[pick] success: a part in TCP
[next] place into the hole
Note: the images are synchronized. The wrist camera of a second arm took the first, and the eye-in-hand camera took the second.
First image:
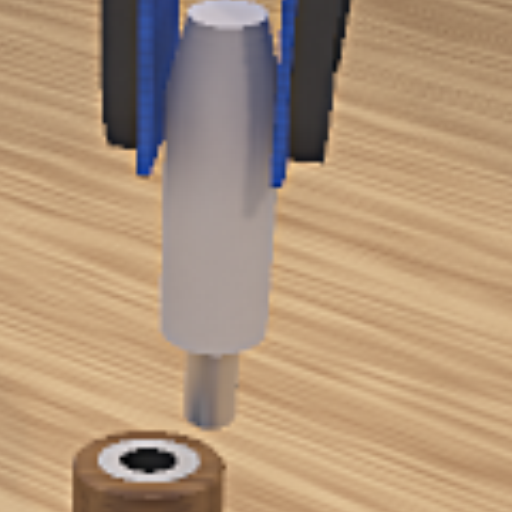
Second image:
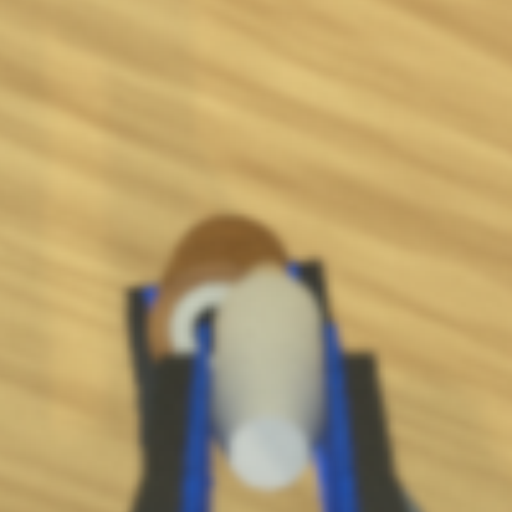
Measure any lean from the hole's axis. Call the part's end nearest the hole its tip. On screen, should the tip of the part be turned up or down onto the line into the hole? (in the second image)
down
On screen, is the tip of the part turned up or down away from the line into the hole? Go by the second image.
up
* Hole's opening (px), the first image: (148, 460)
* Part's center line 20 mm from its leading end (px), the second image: (268, 356)
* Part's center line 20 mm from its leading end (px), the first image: (217, 243)
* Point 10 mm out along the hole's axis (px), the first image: (150, 368)
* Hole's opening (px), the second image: (218, 330)
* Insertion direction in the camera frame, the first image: [-0.01, 0.85, 0.53]
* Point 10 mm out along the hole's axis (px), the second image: (214, 350)
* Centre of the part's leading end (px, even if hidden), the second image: (267, 284)
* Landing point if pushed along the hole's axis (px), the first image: (208, 442)
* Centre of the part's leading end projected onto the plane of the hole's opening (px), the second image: (267, 280)
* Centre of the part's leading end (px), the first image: (209, 420)
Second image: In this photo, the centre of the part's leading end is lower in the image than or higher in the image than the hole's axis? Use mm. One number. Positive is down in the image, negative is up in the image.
-5.6
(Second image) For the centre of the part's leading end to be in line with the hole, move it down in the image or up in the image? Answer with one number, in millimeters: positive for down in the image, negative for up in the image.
+5.6
